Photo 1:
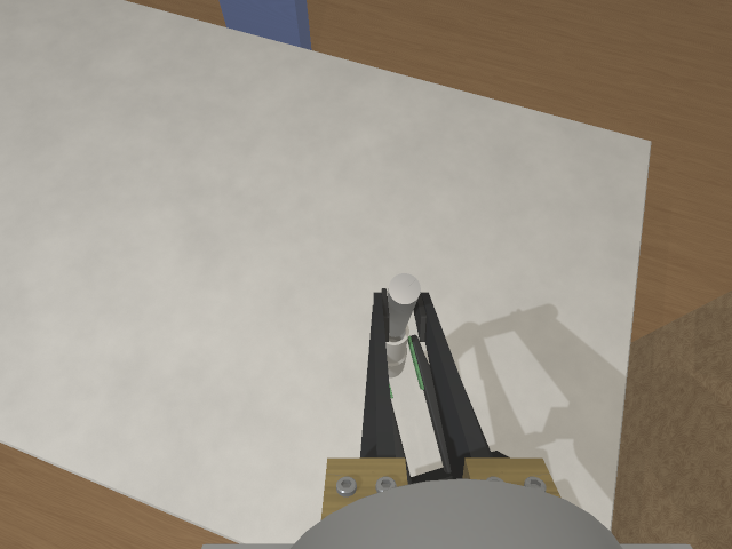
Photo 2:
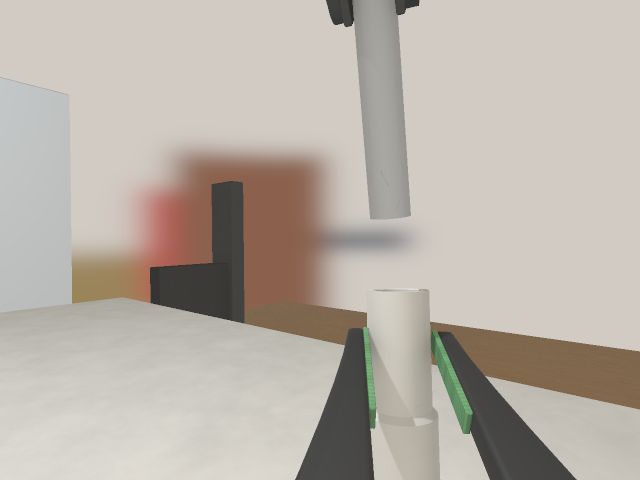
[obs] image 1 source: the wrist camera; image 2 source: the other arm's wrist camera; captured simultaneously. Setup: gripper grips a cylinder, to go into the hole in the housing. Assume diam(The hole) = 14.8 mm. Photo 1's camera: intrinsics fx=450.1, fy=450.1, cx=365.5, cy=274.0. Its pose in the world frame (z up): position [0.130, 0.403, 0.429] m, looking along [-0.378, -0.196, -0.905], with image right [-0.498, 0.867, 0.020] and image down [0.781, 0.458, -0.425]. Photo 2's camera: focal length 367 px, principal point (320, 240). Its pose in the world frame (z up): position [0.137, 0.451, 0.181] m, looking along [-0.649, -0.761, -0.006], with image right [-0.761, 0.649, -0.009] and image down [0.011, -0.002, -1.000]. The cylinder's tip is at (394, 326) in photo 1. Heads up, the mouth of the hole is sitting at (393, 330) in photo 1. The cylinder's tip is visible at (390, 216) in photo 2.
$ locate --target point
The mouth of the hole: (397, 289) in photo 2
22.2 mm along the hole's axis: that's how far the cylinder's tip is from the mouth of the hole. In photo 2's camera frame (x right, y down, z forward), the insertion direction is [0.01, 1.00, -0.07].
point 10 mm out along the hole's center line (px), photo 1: (394, 324)
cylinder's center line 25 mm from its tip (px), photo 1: (396, 318)
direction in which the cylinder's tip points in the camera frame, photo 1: [0.02, 0.27, 0.96]
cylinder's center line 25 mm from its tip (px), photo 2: (384, 131)
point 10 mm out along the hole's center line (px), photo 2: (396, 257)
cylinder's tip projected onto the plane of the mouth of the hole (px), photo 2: (392, 291)
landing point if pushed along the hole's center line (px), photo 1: (393, 340)
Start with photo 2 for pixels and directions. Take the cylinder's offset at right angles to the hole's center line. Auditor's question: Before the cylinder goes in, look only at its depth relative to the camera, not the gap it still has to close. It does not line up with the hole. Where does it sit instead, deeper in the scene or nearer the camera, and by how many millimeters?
Nearer the camera, 6 mm
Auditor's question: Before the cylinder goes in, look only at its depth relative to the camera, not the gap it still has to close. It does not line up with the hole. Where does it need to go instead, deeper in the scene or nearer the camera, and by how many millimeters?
Deeper in the scene, 6 mm
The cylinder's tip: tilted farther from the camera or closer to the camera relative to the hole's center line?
farther
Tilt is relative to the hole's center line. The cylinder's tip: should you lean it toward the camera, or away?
toward
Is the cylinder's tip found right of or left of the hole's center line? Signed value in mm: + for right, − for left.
-2
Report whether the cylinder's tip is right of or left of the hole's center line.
left
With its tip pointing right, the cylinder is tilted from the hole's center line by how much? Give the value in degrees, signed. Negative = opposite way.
2.7
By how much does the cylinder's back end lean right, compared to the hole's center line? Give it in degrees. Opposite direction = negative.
-2.7
